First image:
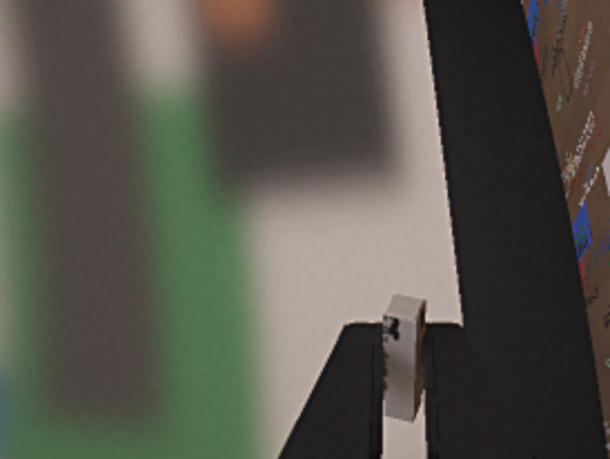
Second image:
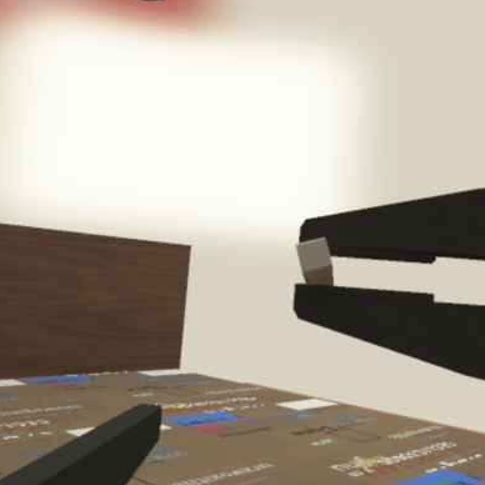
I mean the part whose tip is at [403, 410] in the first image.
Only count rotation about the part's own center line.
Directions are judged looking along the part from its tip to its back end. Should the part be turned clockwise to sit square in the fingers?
yes

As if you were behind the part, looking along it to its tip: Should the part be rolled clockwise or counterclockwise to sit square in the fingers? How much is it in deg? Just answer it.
counterclockwise, 18°
